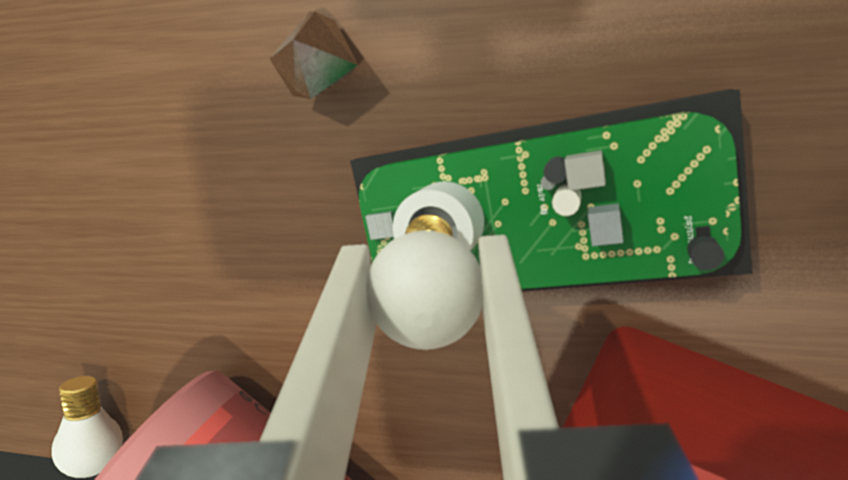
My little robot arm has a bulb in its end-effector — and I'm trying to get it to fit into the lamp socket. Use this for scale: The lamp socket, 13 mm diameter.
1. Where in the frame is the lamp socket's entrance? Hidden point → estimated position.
x=432, y=231

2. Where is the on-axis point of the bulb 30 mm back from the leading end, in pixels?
x=424, y=299

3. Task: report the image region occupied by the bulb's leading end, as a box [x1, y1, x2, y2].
[404, 214, 452, 258]

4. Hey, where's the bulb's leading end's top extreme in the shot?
x=428, y=214

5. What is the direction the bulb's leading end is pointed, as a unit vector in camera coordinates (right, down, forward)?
[0.03, -0.40, 0.92]

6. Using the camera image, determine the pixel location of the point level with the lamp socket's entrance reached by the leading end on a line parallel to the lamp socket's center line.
x=436, y=230

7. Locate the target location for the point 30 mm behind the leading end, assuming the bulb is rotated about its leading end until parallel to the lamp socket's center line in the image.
x=380, y=277

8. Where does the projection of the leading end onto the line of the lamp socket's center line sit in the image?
x=424, y=237

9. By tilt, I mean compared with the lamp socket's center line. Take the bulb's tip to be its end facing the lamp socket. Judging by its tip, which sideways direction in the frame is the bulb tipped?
Left

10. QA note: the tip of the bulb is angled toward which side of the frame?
Left

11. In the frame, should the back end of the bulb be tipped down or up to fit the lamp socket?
up

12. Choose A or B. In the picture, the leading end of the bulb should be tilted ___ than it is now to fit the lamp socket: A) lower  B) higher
A
